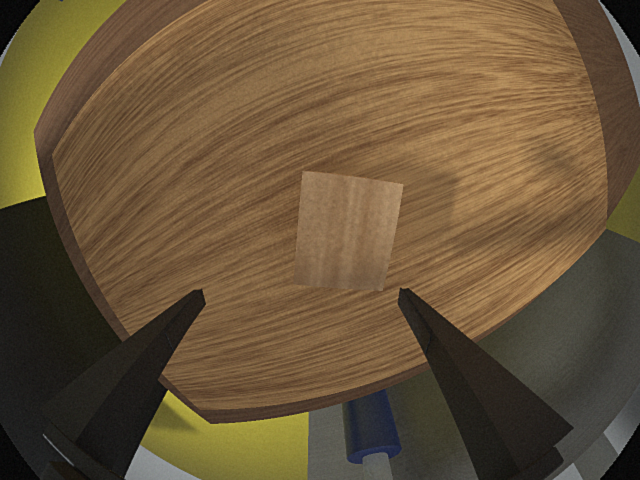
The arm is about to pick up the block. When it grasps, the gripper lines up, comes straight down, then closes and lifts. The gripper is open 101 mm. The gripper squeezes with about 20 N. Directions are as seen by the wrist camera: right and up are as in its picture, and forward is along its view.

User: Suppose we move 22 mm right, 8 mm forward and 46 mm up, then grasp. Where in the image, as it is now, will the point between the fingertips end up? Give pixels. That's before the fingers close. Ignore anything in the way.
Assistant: [342, 207]

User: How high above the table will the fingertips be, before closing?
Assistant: 29 mm

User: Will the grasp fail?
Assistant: No

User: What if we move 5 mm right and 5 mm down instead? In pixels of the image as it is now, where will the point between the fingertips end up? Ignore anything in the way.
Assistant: [308, 309]

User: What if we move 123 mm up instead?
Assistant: [301, 77]
